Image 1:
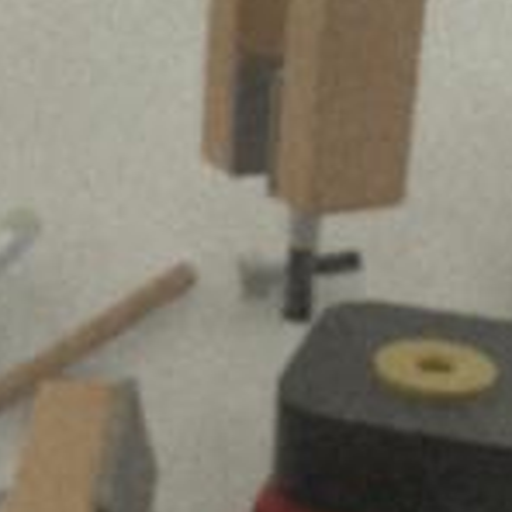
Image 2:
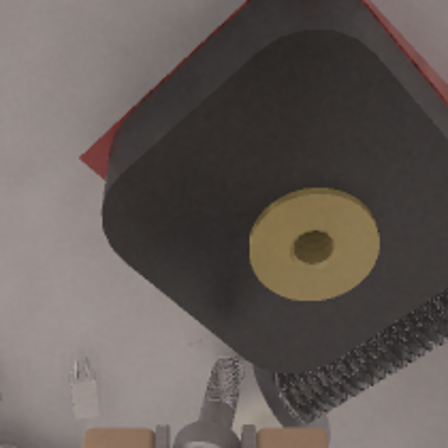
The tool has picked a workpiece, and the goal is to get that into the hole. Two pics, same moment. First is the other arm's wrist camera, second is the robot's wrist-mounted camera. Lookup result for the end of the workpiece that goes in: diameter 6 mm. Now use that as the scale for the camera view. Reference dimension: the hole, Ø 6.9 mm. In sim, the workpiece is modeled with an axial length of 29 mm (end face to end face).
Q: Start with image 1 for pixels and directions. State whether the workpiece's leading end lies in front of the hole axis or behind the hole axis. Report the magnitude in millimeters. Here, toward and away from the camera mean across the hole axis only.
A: in front, 2 mm

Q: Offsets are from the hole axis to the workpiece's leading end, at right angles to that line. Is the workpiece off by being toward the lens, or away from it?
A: Toward the lens, 2 mm.

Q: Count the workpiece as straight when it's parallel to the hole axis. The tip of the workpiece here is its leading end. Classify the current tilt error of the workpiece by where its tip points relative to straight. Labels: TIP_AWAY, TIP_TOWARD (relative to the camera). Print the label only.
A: TIP_TOWARD

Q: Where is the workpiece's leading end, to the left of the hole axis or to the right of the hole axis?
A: left

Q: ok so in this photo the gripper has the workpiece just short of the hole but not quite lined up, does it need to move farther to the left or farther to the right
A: farther to the right

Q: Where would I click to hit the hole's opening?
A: [435, 364]

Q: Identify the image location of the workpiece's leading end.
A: [296, 321]

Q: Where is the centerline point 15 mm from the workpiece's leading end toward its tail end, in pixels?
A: [303, 237]

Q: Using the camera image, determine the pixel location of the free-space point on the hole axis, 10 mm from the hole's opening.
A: [441, 313]

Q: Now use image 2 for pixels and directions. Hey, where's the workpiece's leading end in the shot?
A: [228, 368]

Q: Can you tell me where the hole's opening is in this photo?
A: [314, 250]

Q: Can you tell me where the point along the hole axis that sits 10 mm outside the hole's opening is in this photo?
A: [319, 286]

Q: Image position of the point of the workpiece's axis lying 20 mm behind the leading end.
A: [211, 438]

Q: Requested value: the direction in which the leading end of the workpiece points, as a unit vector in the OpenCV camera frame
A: [0.17, -0.61, 0.77]

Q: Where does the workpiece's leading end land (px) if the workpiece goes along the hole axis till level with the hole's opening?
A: [228, 345]

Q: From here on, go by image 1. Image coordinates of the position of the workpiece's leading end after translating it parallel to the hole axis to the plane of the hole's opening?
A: [294, 354]
